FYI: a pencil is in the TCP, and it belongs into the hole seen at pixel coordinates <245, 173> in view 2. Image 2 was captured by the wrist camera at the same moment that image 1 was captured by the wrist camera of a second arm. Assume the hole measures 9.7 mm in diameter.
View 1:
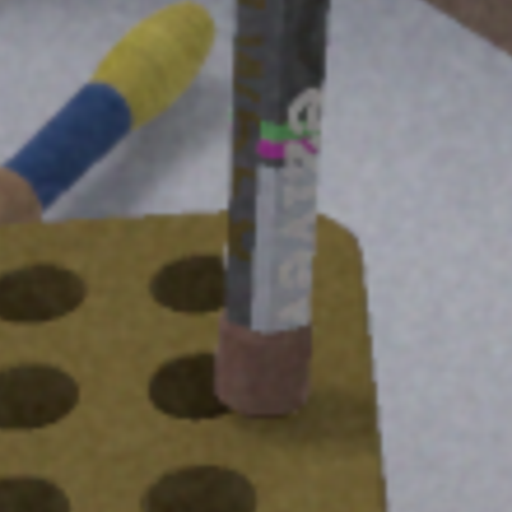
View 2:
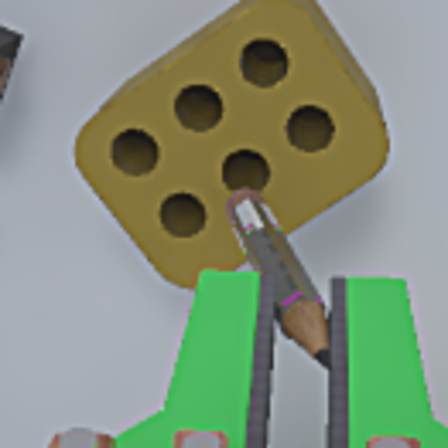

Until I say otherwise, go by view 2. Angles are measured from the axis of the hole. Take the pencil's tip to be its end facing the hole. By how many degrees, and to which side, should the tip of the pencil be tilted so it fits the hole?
11° to the right

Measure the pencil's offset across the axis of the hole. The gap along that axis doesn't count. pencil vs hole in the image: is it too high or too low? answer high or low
low

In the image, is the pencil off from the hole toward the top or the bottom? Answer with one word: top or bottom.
bottom

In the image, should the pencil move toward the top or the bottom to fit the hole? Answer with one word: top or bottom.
top
